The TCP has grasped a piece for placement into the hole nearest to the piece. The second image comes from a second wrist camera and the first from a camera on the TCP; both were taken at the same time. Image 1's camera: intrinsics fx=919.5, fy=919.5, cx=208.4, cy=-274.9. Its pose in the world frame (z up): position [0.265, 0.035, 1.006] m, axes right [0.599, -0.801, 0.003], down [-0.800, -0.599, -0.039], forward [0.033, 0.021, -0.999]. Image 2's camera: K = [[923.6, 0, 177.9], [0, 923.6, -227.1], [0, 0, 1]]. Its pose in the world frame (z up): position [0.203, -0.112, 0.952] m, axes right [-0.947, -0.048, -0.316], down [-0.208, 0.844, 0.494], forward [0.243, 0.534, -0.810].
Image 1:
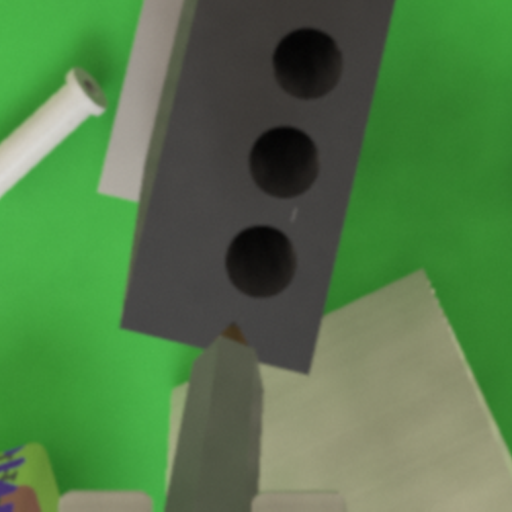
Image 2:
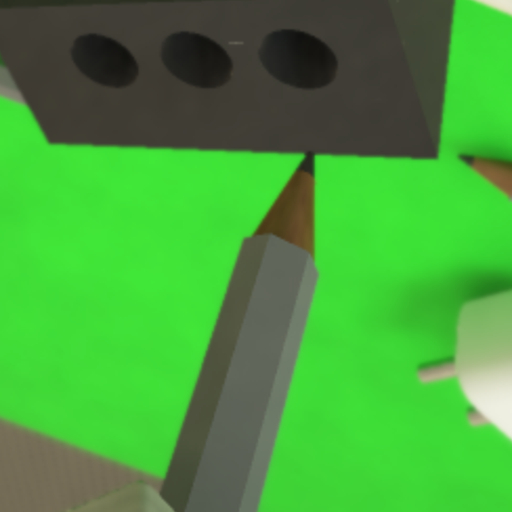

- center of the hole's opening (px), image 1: x=261, y=261
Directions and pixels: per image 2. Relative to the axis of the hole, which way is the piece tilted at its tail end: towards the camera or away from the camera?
away
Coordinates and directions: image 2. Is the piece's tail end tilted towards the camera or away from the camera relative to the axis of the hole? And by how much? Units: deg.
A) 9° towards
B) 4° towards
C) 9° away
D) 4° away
C
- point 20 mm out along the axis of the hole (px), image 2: x=260, y=189
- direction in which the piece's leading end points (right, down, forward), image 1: [0.08, 0.16, 0.98]
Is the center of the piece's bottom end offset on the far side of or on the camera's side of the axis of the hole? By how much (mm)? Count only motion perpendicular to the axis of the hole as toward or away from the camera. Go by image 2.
far side, 1.9 mm
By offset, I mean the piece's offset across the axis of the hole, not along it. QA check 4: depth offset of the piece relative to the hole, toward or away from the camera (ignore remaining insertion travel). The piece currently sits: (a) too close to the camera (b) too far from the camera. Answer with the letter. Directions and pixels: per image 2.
b
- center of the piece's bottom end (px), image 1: x=234, y=325
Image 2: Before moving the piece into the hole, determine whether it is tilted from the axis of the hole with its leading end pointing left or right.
right
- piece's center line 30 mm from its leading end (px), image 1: x=217, y=463
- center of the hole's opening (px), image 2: x=297, y=59
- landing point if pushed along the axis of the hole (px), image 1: x=231, y=277
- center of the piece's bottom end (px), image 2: x=311, y=153
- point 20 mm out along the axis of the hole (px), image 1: x=270, y=347
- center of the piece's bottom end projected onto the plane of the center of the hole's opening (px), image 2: x=328, y=80
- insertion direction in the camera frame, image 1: [0.00, 0.04, 1.00]
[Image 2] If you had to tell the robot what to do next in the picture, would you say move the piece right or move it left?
I'd say move it left.
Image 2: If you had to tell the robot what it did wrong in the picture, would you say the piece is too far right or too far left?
I'd say it's too far right.
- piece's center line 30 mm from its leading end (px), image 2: x=231, y=424
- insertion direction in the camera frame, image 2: [0.32, -0.49, 0.81]
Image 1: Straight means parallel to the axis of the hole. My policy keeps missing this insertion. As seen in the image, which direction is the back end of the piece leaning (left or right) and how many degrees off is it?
Left, 4 degrees
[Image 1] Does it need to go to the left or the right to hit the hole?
right
